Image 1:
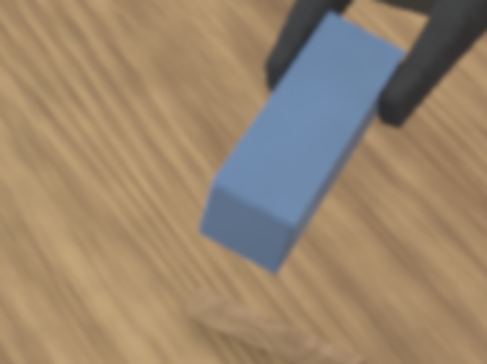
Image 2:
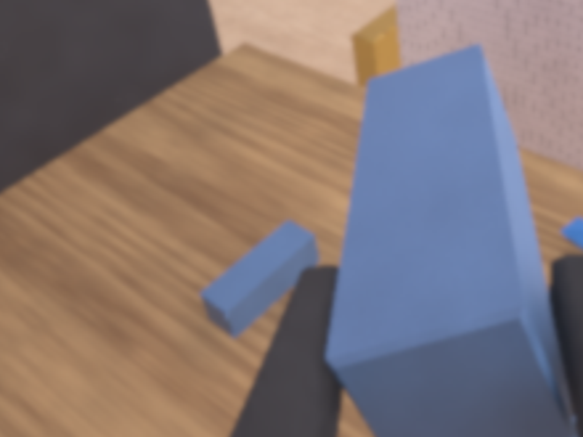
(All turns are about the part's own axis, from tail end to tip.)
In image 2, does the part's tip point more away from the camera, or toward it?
away
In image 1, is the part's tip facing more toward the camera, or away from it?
toward
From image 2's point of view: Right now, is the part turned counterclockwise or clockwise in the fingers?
counterclockwise
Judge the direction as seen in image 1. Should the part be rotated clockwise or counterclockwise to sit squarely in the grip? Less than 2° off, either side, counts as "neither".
counterclockwise
